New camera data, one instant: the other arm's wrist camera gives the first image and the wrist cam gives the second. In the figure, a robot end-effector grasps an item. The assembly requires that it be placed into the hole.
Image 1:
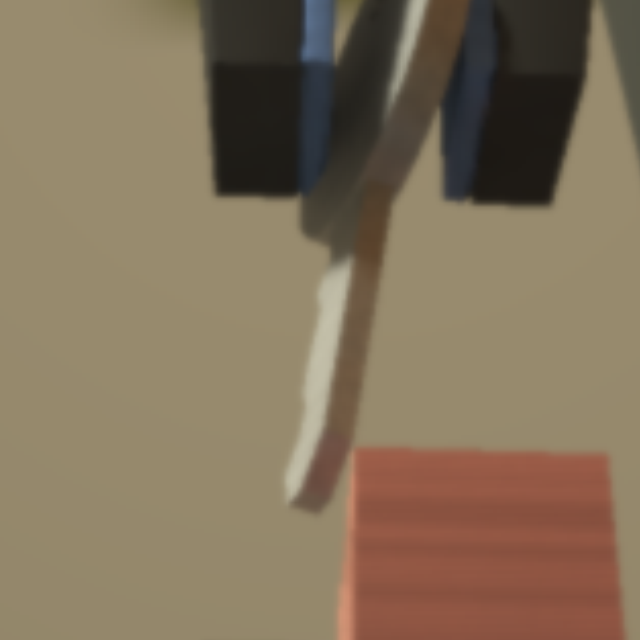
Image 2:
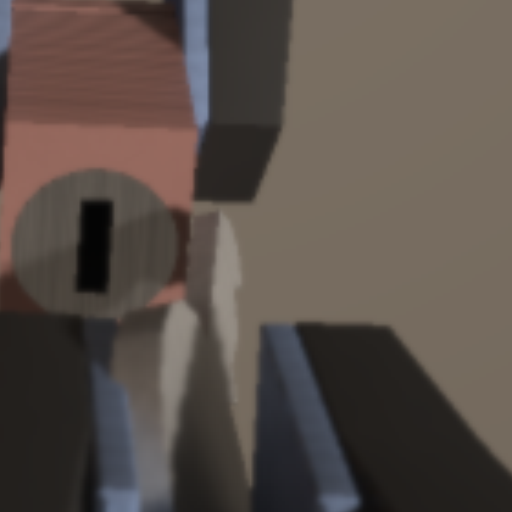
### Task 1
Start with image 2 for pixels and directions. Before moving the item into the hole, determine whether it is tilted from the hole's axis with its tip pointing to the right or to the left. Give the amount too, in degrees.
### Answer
8° right

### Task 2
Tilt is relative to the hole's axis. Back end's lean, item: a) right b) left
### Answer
b

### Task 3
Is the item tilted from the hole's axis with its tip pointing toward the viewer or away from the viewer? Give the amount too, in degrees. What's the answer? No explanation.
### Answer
1° away

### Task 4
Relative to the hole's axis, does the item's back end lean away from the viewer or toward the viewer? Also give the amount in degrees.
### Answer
1° toward

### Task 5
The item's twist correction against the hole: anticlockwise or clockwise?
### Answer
The twist correction is clockwise.

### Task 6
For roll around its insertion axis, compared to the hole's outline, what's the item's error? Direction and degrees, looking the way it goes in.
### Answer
Counterclockwise 19°

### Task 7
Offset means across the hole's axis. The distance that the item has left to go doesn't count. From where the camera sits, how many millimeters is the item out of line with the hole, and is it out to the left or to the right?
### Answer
10.4 mm, to the right

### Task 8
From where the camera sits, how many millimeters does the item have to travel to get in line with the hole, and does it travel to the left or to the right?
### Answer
10.4 mm, to the left

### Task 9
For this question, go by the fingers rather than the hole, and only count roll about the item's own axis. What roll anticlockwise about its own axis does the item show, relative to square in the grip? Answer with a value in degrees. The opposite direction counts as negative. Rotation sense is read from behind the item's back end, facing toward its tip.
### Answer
19
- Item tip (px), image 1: (309, 502)
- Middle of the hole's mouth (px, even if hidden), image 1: (466, 536)
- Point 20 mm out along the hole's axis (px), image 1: (456, 278)
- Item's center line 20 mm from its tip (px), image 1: (354, 250)
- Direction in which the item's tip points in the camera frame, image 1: [-0.15, 0.70, -0.70]
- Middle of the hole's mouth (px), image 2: (94, 246)
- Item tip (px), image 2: (221, 238)
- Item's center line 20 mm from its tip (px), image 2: (208, 379)
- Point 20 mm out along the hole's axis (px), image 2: (101, 390)
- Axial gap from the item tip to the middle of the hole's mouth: 1.1 mm
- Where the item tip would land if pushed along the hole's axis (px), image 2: (219, 231)
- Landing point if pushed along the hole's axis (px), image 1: (308, 518)

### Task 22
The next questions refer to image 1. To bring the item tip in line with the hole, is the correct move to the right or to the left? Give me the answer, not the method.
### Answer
Right

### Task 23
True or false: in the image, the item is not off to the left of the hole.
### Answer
False

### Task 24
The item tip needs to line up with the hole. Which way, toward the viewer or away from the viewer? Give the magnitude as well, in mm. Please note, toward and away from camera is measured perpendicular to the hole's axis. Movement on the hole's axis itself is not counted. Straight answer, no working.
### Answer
2.4 mm away

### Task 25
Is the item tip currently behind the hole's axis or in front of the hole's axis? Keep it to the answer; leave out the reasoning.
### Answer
In front
